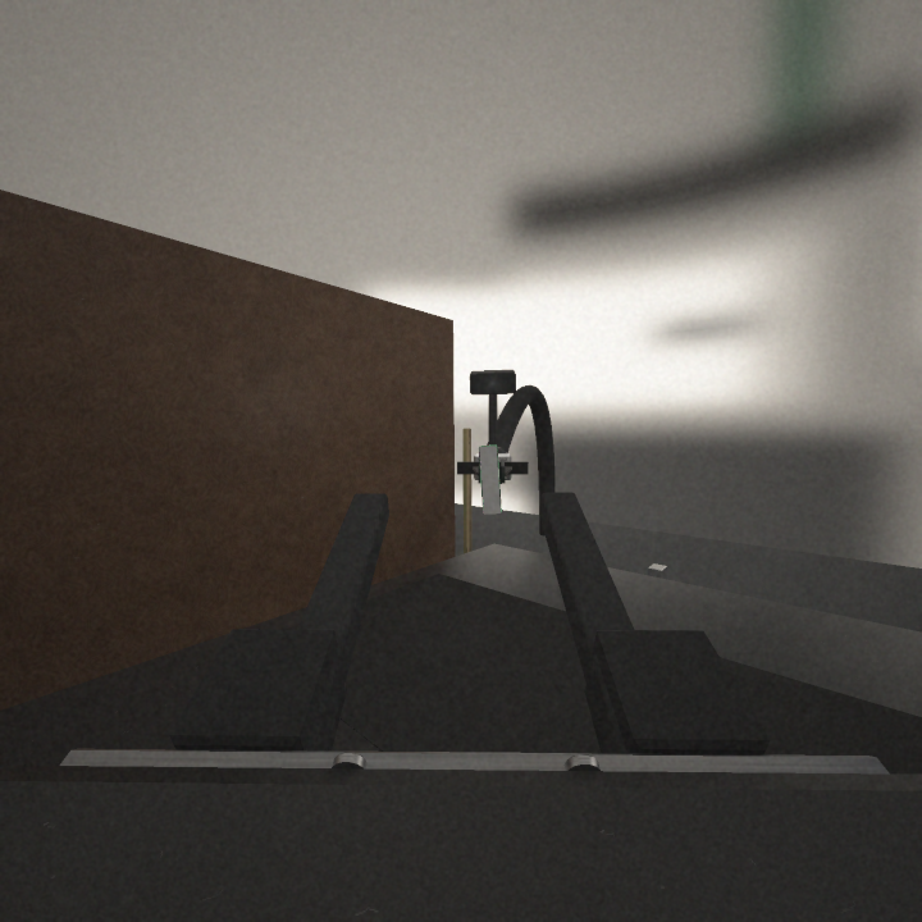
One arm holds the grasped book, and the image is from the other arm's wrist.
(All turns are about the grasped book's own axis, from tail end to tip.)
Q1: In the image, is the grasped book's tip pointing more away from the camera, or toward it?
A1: toward
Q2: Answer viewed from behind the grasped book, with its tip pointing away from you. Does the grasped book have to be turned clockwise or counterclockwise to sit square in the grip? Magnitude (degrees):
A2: counterclockwise, 4°
